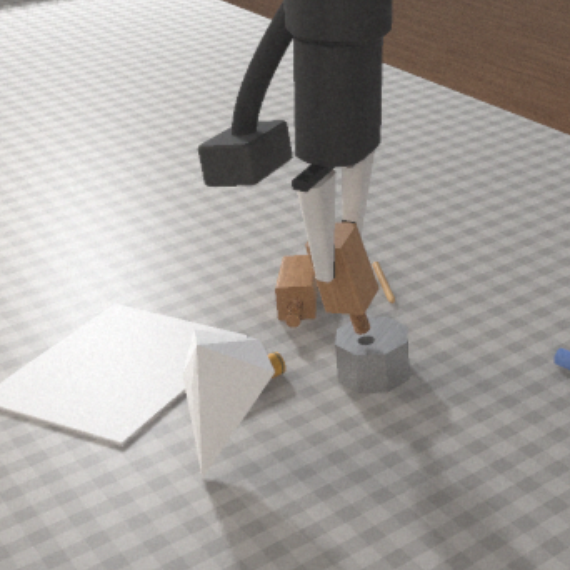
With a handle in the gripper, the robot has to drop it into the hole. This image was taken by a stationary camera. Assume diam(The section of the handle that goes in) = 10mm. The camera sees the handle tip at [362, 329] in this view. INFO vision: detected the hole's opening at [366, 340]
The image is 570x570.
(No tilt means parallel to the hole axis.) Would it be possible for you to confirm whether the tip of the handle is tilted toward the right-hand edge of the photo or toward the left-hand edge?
It is tilted toward the right-hand edge.
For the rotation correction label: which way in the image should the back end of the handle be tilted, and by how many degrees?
Right, 12°
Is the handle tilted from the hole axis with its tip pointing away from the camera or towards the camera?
Away
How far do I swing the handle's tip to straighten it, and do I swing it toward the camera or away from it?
8°, toward the camera
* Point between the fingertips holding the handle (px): [338, 265]
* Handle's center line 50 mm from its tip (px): [340, 263]
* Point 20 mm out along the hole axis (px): [364, 311]
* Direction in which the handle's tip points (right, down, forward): [0.20, 0.79, 0.58]
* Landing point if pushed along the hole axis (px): [363, 339]
